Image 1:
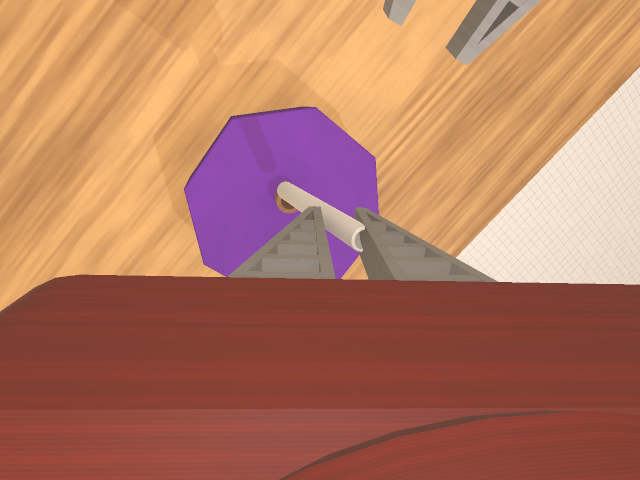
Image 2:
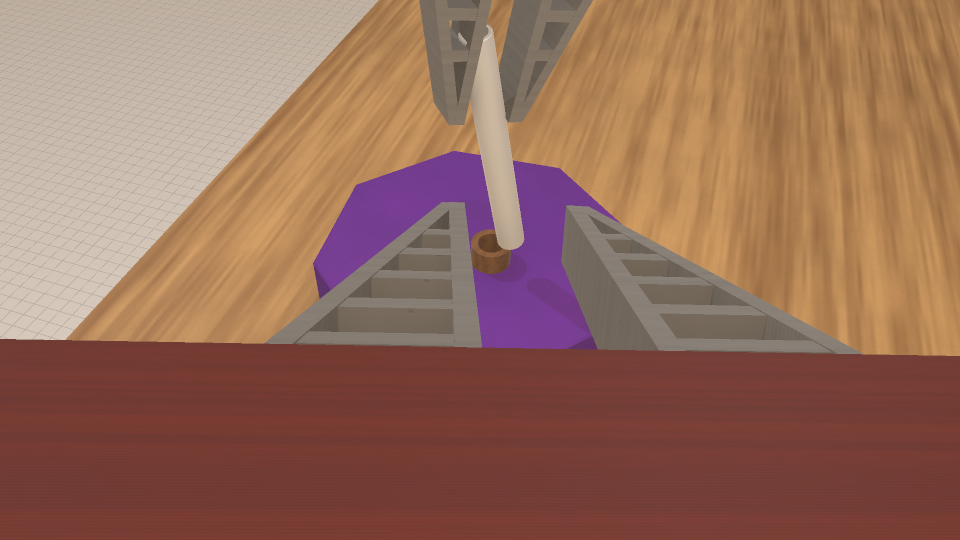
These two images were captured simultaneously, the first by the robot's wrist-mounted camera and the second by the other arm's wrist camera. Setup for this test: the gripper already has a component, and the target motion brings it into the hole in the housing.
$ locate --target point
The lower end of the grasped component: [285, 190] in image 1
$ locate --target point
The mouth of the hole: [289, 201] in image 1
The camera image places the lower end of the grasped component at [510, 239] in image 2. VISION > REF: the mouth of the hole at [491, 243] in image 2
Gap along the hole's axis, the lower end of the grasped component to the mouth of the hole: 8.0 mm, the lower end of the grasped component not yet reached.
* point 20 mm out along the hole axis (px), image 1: [295, 210]
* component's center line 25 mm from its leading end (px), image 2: [502, 191]
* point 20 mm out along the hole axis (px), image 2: [493, 202]
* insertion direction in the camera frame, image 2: [-0.03, 0.70, 0.72]
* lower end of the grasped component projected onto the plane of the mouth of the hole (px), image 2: [509, 255]
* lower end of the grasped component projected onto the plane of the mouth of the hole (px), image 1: [283, 187]
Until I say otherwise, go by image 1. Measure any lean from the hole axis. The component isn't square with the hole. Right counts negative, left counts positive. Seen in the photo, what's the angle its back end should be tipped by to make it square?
11°
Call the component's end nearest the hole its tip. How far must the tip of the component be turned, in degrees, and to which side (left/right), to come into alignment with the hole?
11 degrees, right
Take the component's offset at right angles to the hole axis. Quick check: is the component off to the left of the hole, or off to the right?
It's off to the left.
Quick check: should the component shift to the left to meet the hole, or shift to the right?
It should shift to the right.
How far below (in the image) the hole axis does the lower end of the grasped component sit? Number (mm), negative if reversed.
-9
